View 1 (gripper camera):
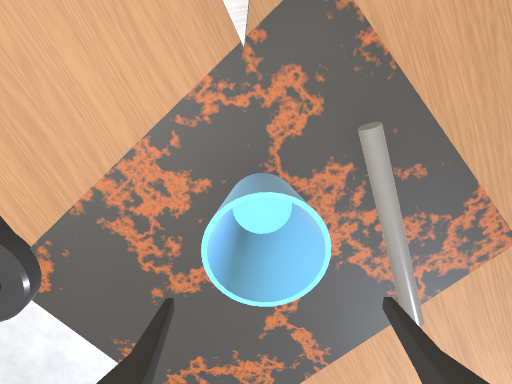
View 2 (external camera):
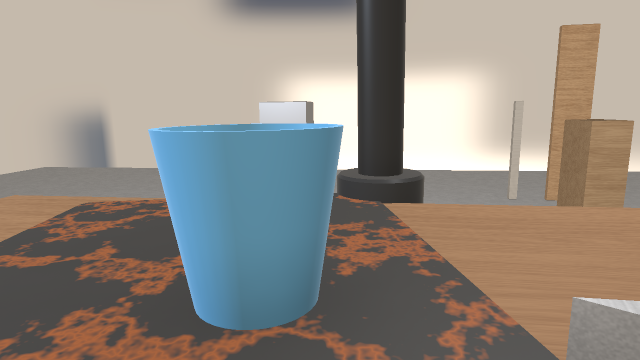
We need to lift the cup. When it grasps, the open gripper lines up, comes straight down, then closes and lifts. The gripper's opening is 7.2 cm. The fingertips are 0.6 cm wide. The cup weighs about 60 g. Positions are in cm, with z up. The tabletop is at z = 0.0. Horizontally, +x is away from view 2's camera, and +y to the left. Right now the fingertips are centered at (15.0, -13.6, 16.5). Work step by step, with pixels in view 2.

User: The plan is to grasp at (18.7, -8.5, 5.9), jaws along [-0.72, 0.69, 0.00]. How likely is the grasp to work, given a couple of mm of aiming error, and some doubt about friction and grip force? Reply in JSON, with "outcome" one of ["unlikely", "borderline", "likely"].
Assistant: Open fingertips: (130, 174) and (265, 157)
Their height above the table: 5.9 cm
Way in: clear.
The fingers overlap it by 1.9 cm from their tips.
They meet a corner or a slope.
That's too steep for friction to hold.
Answer: {"outcome": "unlikely"}
